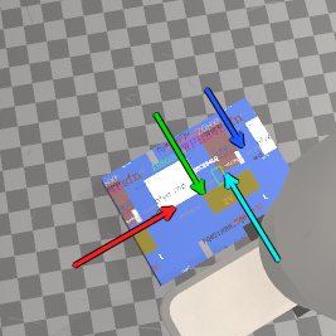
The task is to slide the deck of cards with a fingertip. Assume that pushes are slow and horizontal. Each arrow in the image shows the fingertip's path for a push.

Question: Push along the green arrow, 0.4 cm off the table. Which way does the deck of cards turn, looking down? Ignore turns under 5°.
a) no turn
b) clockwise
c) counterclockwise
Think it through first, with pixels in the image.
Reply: The push goes from [156, 114] to [202, 192].
In the image, it goes mostly down.
The center of mass is at [203, 190].
The push's line passes through the center of mass.
Pushing down, through the center of mass, slides it with almost no turn.
Answer: a
